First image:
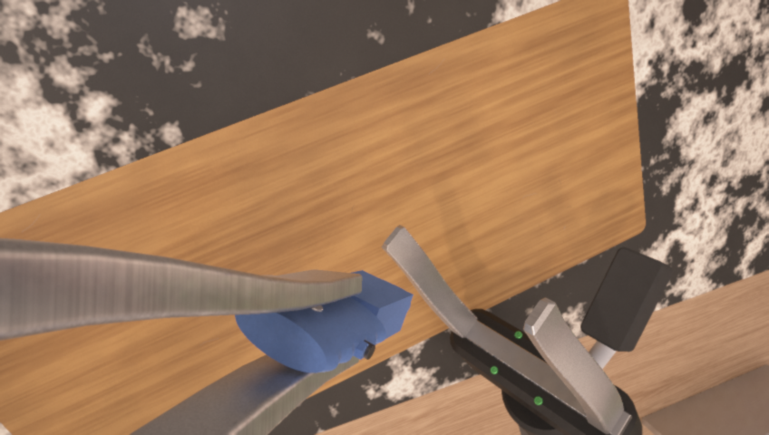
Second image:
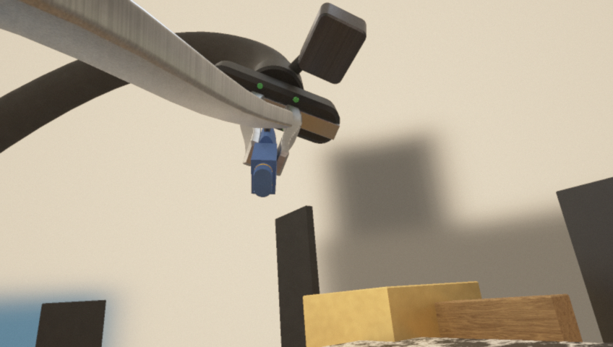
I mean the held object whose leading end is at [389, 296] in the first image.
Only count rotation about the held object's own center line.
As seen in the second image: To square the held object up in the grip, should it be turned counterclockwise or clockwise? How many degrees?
clockwise, 18.5°
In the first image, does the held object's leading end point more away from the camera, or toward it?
away
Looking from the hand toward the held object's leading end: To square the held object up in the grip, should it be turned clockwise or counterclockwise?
counterclockwise
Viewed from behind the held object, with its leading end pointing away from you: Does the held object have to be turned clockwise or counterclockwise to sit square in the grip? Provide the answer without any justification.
counterclockwise
